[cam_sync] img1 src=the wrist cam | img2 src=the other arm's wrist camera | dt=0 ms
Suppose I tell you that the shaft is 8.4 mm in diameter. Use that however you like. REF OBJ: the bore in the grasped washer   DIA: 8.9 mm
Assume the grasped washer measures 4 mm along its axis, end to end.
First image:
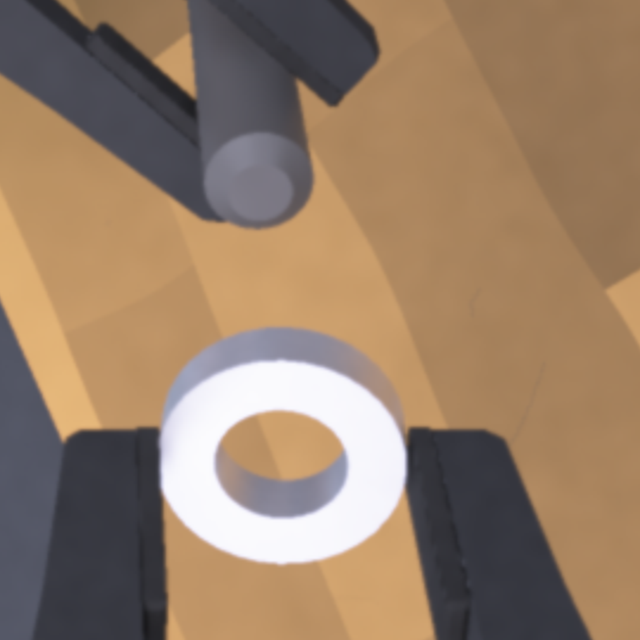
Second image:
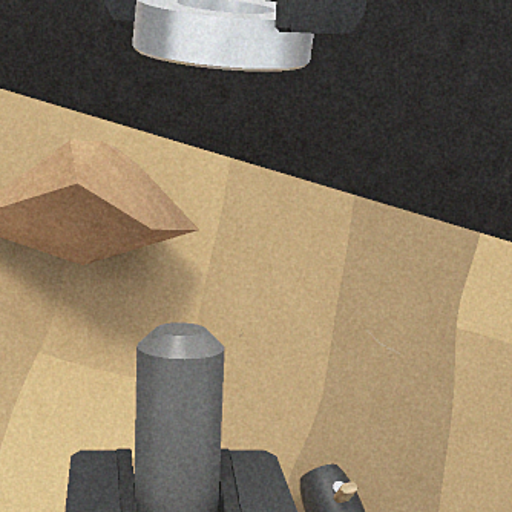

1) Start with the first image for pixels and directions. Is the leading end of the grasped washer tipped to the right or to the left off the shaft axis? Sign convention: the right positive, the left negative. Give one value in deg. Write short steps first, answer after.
Leading end at (283, 426)
10 mm back along its center line: (277, 516)
If it were straight, that would be at (294, 516)
The difference has a component of 17.2 px to the left
At about 15.82 px/mm, that's 17.2 / 15.82 = 1.1 mm
Its back end leans asin(1.1 / 10) = 6° that way, so its leading end points to the right
Answer: 6

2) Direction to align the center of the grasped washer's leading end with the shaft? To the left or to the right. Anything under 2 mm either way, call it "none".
none

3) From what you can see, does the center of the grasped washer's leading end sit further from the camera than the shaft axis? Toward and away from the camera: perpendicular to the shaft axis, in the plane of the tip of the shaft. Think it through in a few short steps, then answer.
The first image: leading end at (283, 426), shaft at (260, 192)
The second image: leading end at (220, 55), shaft at (181, 329)
Let g be the gap along the axis, d the offset away from the first image's camera, and s the offset to the right in the first image
s ≈ -0.6 mm
In the first image it looks 15.7 mm out along the axis: 0.49 g + 0.87 d = 15.7
In the second image it looks 25.1 mm out along the axis: 0.97 g + 0.21 d + 0.16 s = 25.1
Solving: g = 25.1 mm, d = 3.9 mm
Answer: yes
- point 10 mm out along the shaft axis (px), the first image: (269, 260)
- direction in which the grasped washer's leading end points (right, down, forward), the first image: [0.11, -0.55, 0.83]
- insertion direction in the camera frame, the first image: [0.00, -0.55, 0.84]
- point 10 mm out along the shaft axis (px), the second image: (184, 225)
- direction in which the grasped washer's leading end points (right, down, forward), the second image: [-0.07, 0.93, 0.37]
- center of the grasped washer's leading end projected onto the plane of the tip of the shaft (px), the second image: (210, 322)
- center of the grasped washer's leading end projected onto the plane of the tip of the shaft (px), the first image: (258, 237)

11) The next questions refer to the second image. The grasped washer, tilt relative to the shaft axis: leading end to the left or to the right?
left

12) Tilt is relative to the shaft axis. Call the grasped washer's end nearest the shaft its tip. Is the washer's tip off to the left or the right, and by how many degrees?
The left, 5°
